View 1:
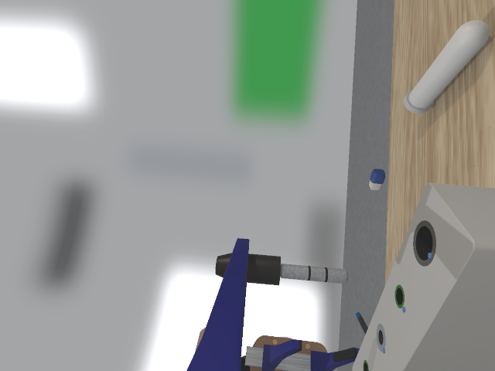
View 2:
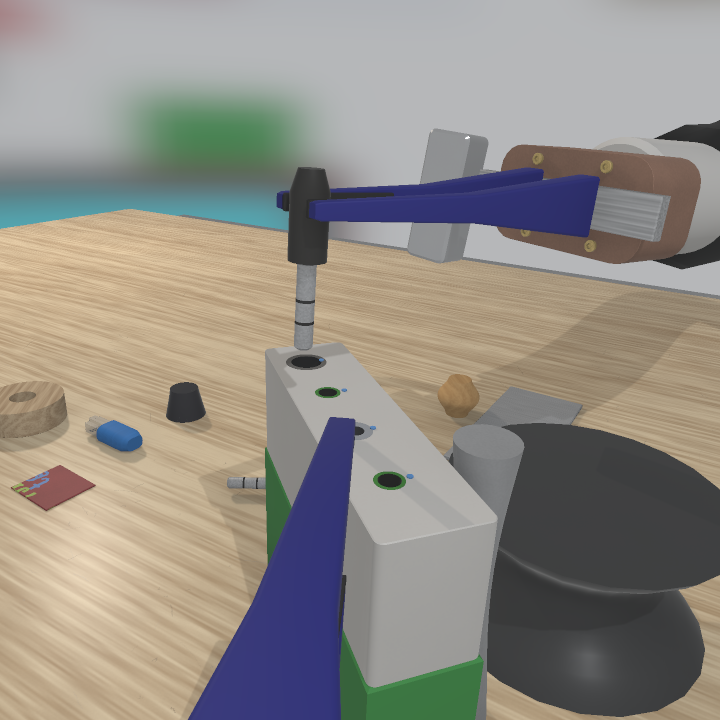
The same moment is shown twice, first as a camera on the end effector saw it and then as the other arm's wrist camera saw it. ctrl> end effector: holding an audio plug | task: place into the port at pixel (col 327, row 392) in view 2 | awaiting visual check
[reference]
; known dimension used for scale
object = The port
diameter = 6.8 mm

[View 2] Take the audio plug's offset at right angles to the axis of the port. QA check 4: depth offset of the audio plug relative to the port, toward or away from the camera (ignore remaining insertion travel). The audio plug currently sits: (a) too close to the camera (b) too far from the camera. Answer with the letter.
a
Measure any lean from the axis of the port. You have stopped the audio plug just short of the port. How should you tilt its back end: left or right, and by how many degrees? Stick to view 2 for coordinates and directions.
Left, 2°
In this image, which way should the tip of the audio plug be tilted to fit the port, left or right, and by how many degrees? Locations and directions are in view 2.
Right, 2 degrees
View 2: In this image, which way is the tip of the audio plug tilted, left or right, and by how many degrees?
Left, 2 degrees
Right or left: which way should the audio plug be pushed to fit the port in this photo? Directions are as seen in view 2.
It should be pushed to the right.
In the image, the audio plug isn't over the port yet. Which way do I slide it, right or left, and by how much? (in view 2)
Right, 9 mm
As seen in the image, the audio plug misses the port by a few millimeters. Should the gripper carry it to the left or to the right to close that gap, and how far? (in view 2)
To the right, 9 mm
